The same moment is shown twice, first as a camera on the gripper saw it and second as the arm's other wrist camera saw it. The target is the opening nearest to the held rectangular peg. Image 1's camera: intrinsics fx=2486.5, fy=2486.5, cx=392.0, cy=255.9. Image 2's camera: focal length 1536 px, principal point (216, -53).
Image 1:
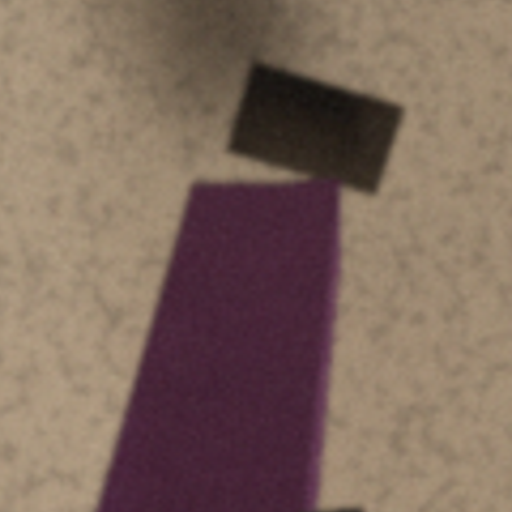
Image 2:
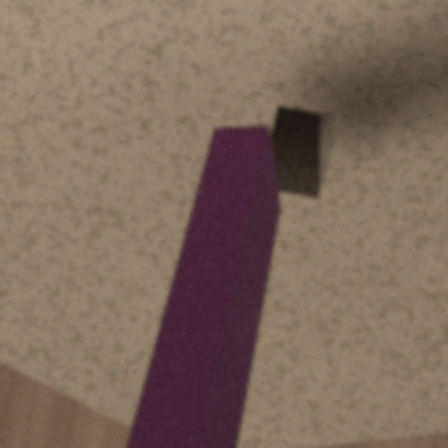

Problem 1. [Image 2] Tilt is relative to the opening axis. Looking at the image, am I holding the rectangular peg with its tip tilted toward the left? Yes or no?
No
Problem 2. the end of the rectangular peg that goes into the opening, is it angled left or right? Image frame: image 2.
right
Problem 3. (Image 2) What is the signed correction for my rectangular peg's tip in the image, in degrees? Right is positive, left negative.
-5°
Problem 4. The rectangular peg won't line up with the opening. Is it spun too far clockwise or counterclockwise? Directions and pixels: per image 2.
It's spun 19° too far counterclockwise.
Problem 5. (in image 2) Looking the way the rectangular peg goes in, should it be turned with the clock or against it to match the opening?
With it
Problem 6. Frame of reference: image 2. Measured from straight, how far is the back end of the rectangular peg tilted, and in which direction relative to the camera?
4°, toward the camera
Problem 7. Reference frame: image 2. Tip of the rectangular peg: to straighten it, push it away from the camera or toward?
Toward
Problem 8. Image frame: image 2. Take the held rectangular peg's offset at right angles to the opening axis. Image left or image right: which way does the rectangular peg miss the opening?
Image left
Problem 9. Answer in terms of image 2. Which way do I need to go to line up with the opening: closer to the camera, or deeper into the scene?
Deeper into the scene.
